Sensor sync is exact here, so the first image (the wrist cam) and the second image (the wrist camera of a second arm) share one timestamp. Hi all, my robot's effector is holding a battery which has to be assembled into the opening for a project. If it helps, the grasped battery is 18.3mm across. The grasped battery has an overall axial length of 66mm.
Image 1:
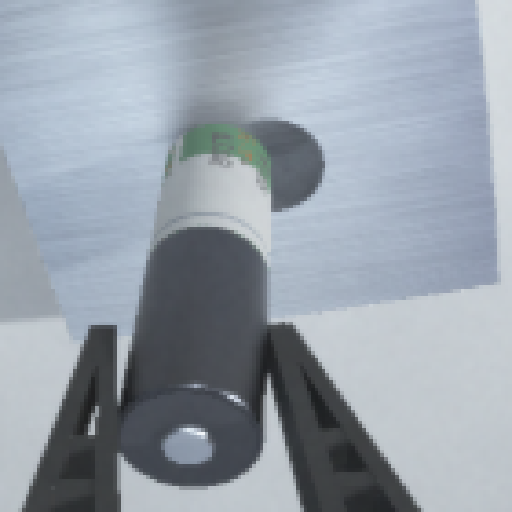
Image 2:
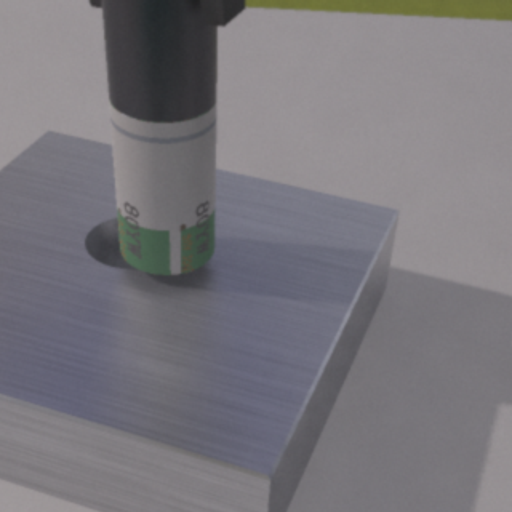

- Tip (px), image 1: [218, 169]
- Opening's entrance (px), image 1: [269, 166]
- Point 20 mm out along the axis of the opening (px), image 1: [270, 234]
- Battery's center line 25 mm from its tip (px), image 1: [209, 252]
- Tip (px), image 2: [167, 247]
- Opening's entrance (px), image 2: [133, 241]
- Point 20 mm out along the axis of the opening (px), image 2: [129, 150]
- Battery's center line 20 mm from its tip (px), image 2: [164, 155]
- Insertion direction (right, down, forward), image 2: [-0.05, 0.74, 0.67]
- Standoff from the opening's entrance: 2.5 mm
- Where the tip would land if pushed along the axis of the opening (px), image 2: [168, 258]
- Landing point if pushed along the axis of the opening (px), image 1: [218, 162]
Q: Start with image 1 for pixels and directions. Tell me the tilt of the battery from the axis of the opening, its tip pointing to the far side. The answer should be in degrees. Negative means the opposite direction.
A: +2.1
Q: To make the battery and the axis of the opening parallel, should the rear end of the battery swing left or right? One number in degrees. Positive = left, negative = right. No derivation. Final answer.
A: -0.8
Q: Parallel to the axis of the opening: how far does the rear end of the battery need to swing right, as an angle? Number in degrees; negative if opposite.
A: +0.8
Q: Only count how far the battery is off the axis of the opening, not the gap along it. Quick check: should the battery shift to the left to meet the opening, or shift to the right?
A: It should shift to the right.
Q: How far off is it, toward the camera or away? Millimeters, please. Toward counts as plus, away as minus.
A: +0.7 mm
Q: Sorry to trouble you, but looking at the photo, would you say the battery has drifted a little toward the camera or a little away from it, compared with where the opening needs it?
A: toward
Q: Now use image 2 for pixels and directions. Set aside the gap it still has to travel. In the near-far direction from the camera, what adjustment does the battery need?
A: Move it farther from the camera.
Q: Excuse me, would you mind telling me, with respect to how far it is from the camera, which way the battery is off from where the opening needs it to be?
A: Too near the camera
